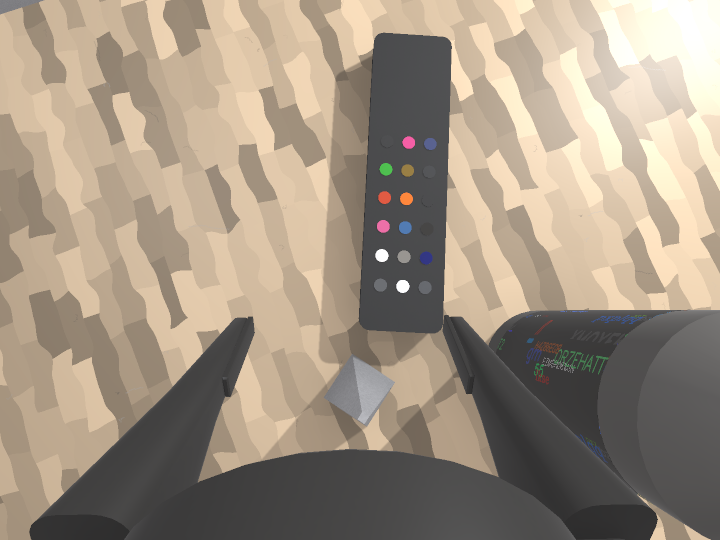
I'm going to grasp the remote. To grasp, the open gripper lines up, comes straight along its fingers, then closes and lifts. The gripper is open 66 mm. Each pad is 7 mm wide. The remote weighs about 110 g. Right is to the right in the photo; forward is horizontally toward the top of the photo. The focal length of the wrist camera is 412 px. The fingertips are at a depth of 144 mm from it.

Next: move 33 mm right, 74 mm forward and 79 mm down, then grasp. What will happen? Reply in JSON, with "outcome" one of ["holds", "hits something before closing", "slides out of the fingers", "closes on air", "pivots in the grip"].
{"outcome": "holds"}
